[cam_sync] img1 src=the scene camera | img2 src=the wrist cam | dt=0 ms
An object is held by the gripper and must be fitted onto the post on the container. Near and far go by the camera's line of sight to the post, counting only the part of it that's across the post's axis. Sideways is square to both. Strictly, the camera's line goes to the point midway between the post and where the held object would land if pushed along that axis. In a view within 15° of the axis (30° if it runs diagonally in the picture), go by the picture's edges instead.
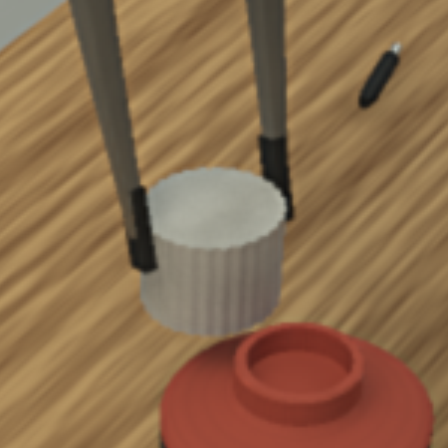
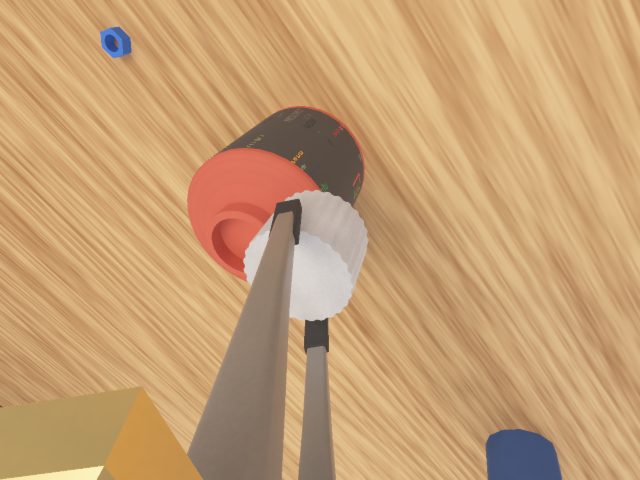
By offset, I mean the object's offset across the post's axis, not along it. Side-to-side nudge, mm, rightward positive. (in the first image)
27.8 mm
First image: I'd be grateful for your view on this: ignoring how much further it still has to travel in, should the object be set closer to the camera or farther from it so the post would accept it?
closer
